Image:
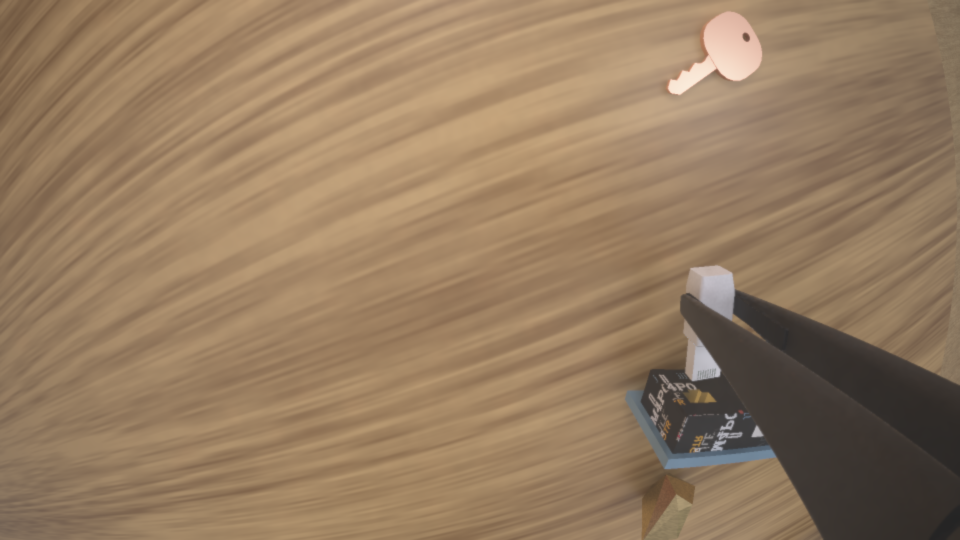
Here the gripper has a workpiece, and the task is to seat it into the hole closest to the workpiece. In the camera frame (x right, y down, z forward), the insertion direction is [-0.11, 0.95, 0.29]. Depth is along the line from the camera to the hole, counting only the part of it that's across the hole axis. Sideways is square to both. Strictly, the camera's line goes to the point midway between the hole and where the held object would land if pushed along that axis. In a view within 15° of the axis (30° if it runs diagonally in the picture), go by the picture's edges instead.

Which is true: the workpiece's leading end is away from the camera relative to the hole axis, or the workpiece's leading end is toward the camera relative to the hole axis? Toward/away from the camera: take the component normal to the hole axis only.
Toward
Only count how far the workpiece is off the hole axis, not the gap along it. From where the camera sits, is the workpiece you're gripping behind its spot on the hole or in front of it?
In front
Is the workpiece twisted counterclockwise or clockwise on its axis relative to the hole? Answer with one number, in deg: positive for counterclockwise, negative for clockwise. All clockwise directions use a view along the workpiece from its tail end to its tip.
-4
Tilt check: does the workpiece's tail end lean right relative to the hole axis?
No
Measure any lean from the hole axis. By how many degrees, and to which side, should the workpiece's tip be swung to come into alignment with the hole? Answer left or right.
11 degrees, left
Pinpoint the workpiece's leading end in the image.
(702, 375)
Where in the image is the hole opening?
(699, 397)
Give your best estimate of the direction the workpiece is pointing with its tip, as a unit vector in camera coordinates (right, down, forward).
[0.09, 0.96, 0.25]
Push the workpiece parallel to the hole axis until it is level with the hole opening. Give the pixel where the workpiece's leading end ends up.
(694, 397)
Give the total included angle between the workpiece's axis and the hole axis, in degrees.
12 degrees
